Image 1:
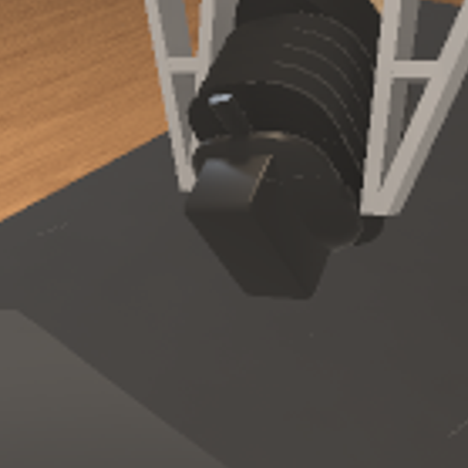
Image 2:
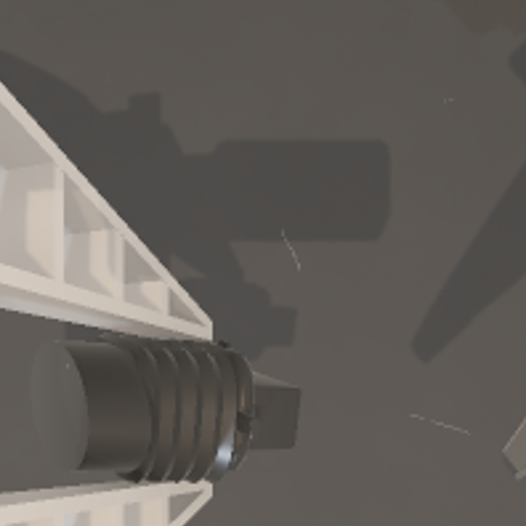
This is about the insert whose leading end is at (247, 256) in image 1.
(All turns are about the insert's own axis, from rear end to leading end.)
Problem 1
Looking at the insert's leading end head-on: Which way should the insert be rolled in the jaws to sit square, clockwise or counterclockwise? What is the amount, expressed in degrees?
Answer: clockwise, 13°
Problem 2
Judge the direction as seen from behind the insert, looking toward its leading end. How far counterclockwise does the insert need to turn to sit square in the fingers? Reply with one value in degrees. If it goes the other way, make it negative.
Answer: 13
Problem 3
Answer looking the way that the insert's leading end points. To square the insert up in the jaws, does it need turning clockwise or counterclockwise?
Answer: counterclockwise
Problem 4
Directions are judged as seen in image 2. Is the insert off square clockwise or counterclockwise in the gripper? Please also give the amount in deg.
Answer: clockwise, 13°
